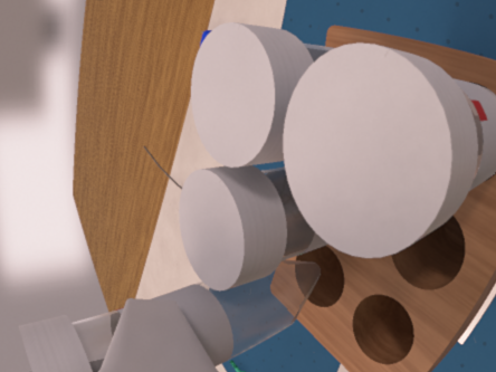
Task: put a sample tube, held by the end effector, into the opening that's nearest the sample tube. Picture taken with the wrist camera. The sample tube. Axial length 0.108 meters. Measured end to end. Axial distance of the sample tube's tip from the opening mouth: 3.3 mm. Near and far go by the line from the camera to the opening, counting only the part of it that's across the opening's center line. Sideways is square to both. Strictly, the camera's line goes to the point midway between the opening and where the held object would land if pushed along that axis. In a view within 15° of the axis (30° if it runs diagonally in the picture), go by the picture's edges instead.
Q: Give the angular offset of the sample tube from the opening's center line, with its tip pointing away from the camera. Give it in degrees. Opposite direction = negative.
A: +2.1
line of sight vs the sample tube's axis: 44.5°
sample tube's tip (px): (314, 270)
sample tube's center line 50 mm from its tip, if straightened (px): (208, 308)

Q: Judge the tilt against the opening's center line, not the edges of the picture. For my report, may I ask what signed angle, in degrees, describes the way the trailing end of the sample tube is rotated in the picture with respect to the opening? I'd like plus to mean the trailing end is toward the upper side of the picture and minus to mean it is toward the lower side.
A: -5.0°
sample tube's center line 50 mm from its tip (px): (215, 320)
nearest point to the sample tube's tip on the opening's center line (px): (312, 277)
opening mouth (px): (318, 275)
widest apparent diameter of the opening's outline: 67 px
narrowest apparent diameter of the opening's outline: 47 px
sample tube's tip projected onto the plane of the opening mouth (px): (319, 268)
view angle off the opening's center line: 46.1°

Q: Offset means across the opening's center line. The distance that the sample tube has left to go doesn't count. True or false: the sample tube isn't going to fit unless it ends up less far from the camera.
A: False
